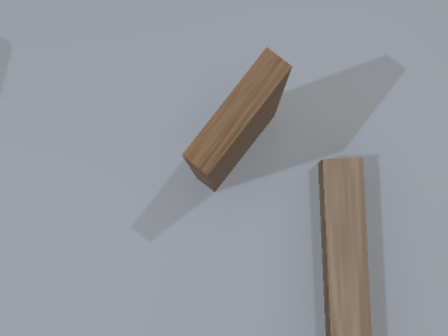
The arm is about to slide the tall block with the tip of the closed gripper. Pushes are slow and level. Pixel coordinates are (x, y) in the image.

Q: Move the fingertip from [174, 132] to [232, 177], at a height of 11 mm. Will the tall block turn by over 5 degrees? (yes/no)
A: yes
